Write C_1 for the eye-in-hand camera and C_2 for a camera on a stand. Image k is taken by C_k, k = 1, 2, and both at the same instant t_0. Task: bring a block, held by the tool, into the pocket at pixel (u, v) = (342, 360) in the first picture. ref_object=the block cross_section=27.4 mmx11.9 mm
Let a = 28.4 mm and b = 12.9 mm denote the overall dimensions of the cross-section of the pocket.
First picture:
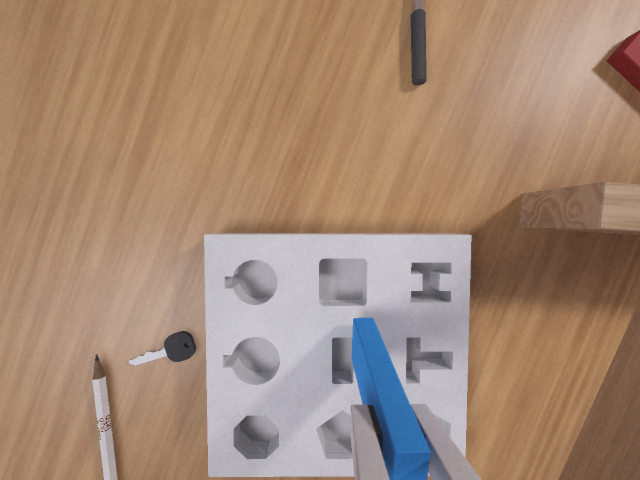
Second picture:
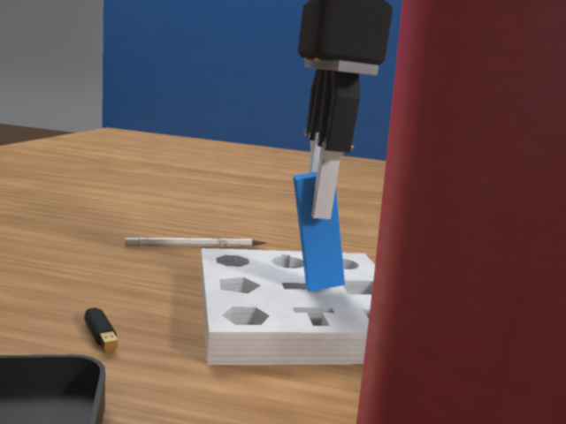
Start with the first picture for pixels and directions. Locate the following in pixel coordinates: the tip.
[362, 338]
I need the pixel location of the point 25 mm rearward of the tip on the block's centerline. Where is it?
[371, 366]
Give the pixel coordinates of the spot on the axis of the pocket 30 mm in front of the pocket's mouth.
[347, 386]
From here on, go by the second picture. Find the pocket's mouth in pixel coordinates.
[301, 286]
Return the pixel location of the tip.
[325, 285]
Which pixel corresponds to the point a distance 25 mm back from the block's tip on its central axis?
[322, 254]
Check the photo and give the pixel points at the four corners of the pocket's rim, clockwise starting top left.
[281, 282], [317, 283], [321, 289], [284, 289]
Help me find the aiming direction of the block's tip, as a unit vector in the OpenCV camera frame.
[0.12, 0.94, 0.33]
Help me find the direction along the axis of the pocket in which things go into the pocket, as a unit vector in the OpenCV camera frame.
[-0.09, 0.96, 0.25]
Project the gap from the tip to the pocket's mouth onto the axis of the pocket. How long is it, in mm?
5.5 mm
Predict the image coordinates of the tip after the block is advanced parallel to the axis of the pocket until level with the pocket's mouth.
[324, 292]
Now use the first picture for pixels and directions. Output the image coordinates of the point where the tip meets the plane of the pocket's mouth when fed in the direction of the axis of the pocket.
[361, 335]
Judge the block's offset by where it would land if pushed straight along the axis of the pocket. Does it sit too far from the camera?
No.
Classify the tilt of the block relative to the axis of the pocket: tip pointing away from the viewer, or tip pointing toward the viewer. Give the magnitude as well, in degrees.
Toward, 13°
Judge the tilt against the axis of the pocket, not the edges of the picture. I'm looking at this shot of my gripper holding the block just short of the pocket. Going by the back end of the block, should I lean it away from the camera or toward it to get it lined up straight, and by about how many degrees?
Toward the camera, 13°
